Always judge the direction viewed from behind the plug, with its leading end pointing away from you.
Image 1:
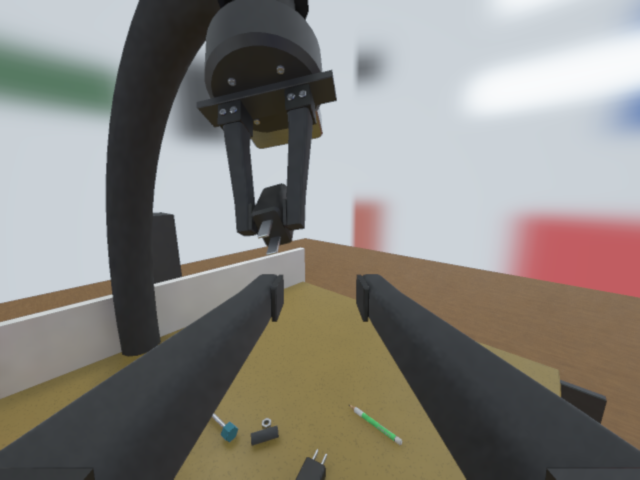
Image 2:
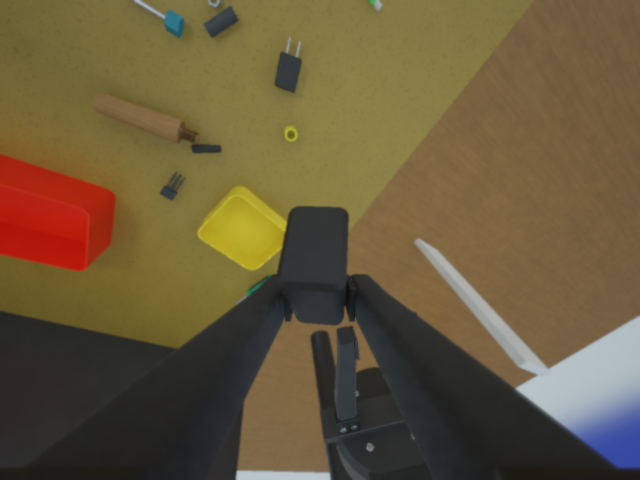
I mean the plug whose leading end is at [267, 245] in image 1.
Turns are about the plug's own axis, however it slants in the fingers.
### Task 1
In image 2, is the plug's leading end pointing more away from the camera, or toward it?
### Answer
Away

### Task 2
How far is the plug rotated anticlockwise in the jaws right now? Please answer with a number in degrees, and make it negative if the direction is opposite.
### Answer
-5

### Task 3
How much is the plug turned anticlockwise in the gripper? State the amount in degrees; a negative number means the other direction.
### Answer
-5
